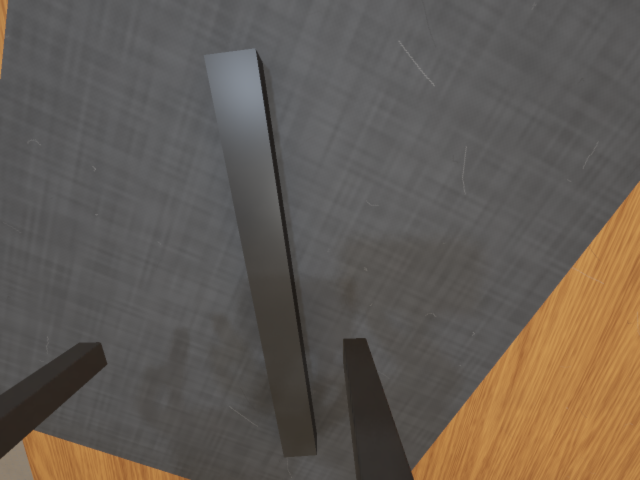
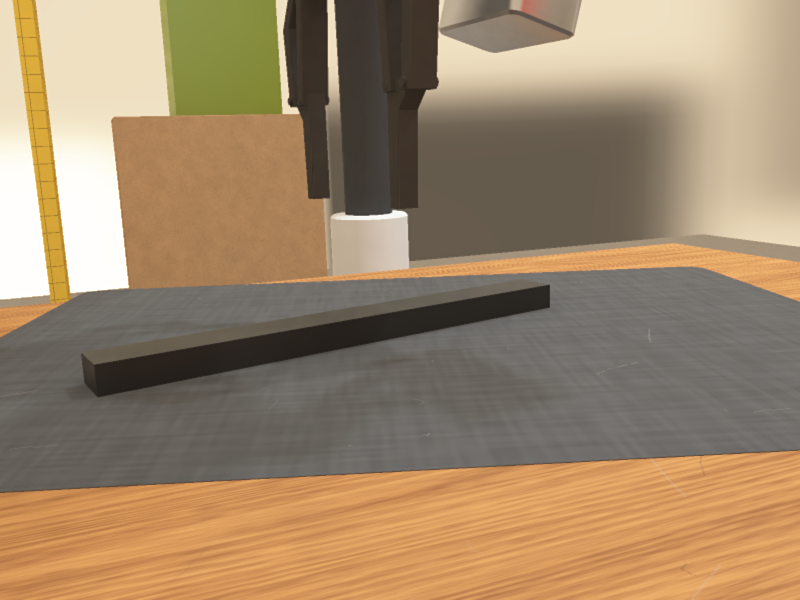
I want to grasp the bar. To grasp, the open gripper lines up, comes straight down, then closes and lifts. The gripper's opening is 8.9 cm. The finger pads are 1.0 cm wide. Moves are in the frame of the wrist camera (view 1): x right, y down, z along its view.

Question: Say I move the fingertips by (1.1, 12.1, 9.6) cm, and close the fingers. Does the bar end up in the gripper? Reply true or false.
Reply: false

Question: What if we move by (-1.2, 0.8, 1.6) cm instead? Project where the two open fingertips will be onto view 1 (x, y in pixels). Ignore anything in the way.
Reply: (109, 355) and (312, 352)

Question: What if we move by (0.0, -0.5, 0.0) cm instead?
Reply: (104, 339) and (342, 335)

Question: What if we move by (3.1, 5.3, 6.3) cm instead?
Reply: (241, 391) and (383, 389)
